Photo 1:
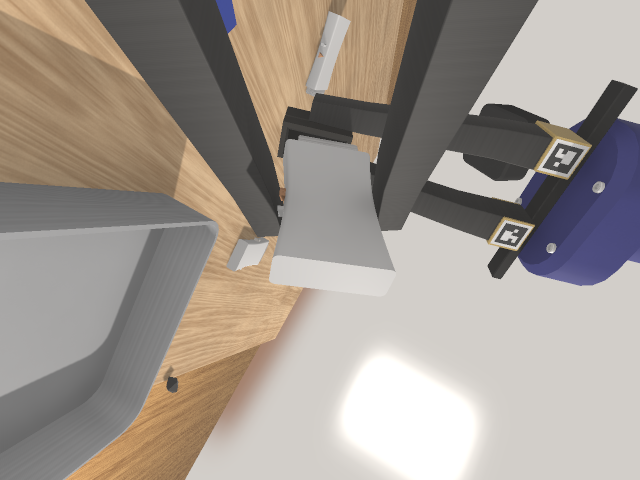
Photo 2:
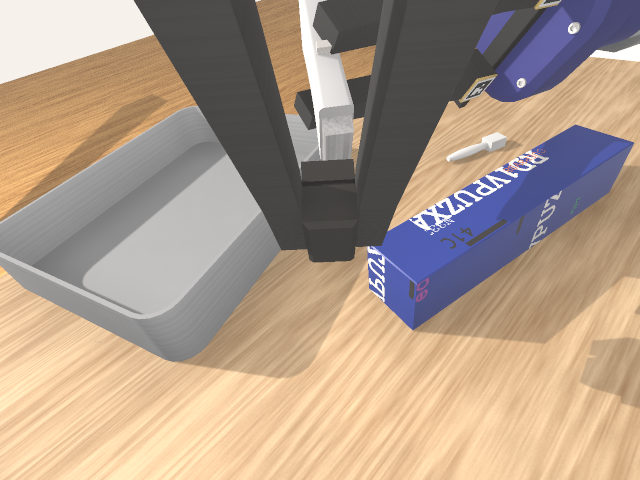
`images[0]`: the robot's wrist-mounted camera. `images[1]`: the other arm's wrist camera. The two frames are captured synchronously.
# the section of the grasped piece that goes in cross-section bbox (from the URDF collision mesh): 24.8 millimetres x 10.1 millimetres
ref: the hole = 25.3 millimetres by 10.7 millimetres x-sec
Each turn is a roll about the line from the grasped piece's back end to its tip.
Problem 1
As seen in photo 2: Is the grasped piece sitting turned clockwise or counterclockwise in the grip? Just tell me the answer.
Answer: counterclockwise
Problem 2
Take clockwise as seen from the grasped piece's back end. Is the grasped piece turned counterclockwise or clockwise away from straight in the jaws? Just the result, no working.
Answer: clockwise
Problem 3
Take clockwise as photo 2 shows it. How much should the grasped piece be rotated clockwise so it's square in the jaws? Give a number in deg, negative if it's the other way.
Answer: +15
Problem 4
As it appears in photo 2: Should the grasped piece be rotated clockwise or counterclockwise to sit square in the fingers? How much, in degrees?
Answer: clockwise, 15°
